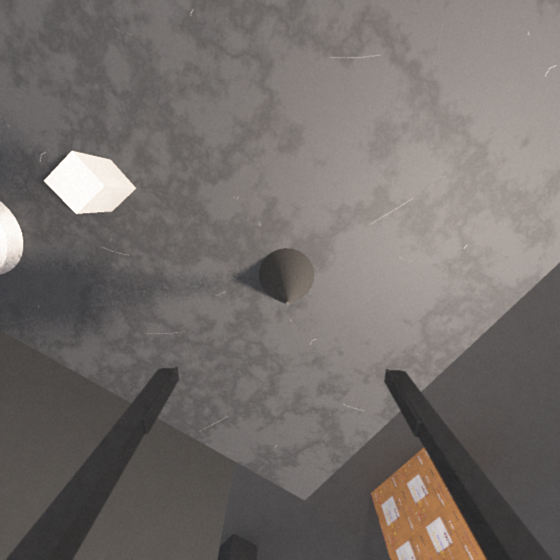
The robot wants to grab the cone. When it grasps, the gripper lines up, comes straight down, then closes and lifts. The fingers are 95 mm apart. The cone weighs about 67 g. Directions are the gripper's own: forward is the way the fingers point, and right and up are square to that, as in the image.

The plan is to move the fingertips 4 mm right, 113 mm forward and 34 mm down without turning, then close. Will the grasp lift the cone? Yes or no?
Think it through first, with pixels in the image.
Open fingertips: (233, 328) and (339, 329)
Their height above the table: 55 mm
Way in: clear.
Between the pads: nothing. They close 21 mm to the side of it.
Answer: No
